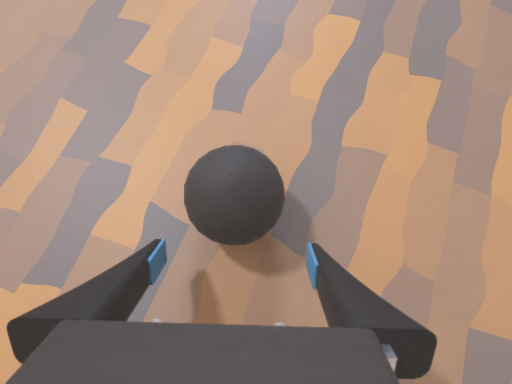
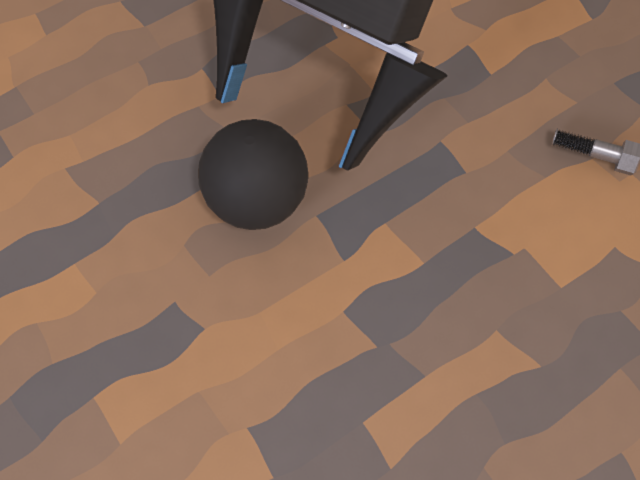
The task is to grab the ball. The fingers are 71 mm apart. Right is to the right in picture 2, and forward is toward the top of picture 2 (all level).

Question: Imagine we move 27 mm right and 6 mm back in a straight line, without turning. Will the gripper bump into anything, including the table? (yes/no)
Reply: no
